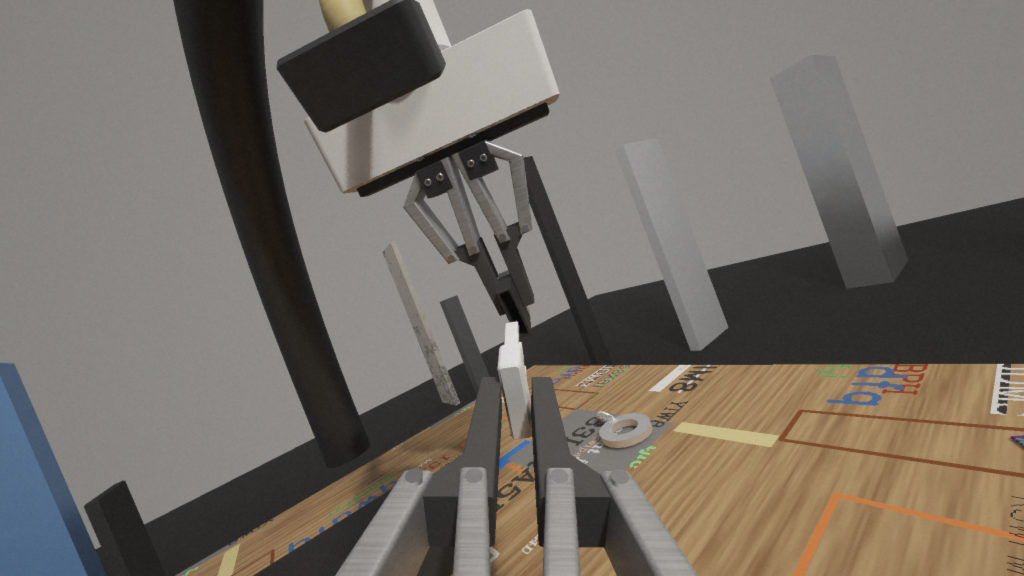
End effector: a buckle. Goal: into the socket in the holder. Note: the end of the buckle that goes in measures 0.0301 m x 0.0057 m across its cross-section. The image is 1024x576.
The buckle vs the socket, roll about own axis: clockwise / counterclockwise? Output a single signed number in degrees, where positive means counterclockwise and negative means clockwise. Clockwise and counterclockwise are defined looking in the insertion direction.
-14
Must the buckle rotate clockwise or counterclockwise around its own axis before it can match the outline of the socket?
counterclockwise
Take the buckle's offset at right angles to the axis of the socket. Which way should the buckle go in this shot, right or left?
It should go left.
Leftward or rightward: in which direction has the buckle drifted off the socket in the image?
Rightward
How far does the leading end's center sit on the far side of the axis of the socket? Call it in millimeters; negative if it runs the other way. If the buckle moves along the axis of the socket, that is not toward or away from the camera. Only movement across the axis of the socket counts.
-6
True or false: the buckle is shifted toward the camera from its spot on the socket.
True
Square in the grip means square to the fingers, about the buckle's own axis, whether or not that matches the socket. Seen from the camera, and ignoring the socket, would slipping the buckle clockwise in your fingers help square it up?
Yes
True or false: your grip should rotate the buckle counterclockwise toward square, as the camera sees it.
False
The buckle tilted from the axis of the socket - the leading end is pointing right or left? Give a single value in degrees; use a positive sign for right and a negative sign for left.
0
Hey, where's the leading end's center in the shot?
(516, 347)
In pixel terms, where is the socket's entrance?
(514, 314)
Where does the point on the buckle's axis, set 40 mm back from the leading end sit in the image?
(516, 400)
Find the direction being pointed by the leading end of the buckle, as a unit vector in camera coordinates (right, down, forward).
[0.01, -0.35, 0.94]
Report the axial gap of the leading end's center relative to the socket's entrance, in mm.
51 mm
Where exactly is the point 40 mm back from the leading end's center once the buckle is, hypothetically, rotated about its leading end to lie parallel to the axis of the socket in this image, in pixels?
(516, 400)
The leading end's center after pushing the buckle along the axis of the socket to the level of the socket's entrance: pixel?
(516, 306)
